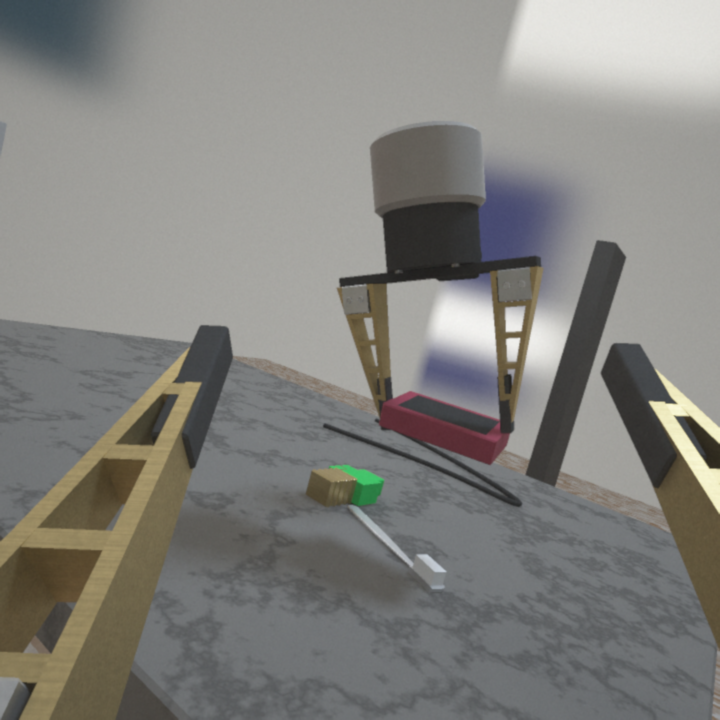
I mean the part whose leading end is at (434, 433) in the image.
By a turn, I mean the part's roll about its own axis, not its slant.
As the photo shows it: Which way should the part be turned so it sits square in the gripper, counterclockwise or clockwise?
counterclockwise
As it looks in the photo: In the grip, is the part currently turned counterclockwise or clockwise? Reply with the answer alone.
clockwise
